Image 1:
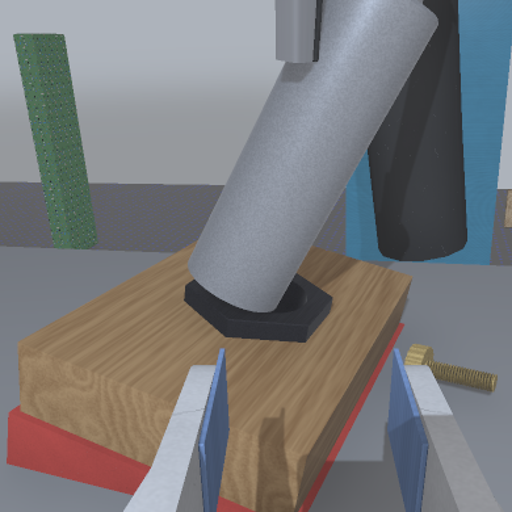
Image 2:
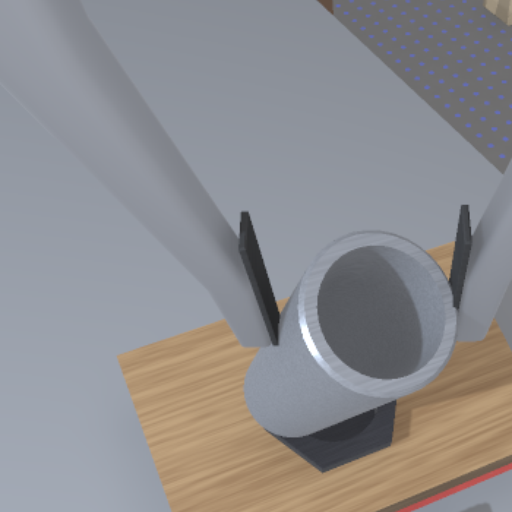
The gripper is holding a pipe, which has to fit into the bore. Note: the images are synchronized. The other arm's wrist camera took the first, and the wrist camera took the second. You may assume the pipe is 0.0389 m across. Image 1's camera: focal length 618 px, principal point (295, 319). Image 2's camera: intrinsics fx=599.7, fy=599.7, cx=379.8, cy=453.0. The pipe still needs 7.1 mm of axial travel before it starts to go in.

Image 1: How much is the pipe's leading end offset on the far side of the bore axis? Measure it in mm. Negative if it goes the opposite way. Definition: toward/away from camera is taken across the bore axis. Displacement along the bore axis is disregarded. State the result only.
-11.9
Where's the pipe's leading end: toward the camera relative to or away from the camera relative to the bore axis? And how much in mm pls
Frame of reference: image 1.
toward, 11.9 mm
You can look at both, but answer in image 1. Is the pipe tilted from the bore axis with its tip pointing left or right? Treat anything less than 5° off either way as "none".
left
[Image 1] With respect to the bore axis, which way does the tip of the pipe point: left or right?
left
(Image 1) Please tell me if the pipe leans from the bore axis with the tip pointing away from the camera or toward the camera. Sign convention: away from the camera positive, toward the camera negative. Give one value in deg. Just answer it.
-2
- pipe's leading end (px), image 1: (233, 282)
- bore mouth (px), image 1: (261, 290)
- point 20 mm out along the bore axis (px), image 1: (268, 246)
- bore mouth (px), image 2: (332, 397)
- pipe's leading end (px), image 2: (291, 390)
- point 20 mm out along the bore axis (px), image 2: (332, 379)
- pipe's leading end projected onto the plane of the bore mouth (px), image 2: (293, 396)
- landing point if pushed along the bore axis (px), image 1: (231, 298)
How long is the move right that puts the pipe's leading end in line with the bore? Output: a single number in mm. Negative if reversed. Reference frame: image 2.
16.6
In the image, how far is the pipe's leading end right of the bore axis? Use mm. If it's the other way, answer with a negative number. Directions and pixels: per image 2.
-16.6
